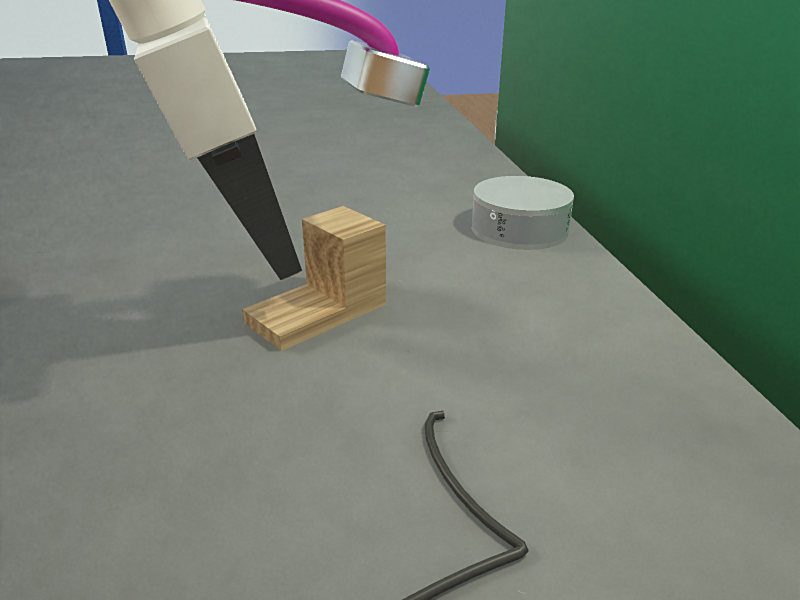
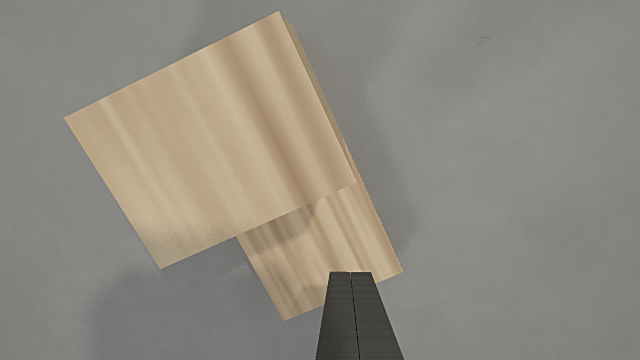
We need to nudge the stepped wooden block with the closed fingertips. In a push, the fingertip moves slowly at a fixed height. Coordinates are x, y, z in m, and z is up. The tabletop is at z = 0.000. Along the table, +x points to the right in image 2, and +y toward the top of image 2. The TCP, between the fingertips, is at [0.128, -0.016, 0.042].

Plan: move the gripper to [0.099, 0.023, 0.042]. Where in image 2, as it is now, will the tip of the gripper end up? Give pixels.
[228, 143]

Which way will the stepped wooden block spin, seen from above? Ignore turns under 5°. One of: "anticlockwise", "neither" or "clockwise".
neither

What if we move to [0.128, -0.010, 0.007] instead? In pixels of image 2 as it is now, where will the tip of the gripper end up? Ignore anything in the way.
[340, 214]

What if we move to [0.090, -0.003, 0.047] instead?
[195, 248]

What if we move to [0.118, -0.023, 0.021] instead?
[311, 271]

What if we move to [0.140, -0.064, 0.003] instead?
[368, 342]

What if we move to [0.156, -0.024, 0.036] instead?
[445, 298]

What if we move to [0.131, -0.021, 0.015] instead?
[352, 255]
